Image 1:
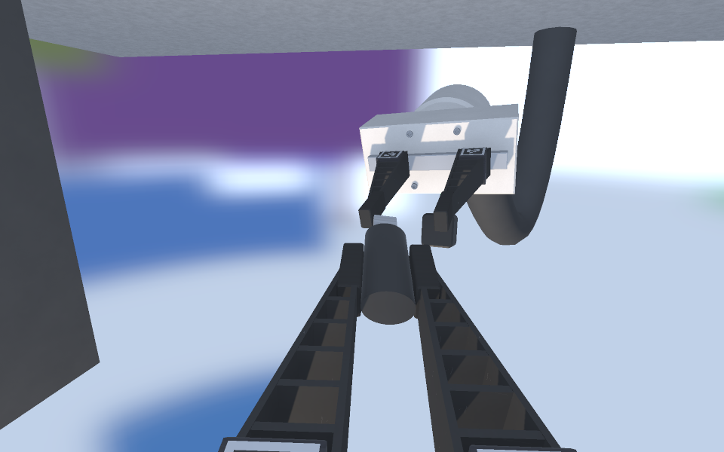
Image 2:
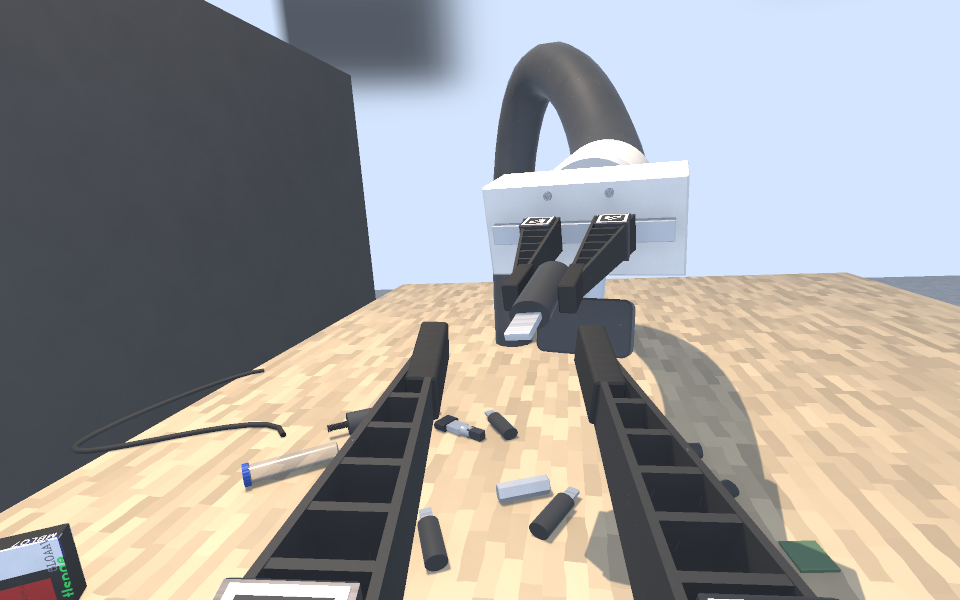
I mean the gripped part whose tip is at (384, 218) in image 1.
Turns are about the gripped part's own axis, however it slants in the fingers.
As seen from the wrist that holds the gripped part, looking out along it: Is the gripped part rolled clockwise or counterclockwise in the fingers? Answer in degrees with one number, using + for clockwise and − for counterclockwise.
6
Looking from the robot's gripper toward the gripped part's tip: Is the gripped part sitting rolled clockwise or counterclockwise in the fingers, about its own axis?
Clockwise
